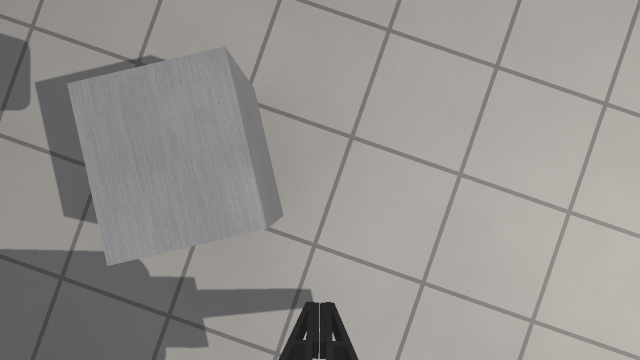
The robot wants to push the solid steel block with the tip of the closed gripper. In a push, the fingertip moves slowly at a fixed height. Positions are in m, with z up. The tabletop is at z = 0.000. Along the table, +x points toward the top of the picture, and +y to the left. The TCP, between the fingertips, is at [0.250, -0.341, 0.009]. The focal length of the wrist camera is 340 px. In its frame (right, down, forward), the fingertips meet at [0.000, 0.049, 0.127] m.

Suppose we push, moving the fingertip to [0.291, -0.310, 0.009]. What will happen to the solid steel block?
It slides along with almost no turn.

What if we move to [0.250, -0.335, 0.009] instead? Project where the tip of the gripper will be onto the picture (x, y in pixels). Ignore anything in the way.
[302, 310]

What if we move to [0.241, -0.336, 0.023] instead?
[302, 354]

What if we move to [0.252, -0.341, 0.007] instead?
[319, 304]

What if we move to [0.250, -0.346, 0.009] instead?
[334, 310]

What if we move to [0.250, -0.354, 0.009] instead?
[353, 310]
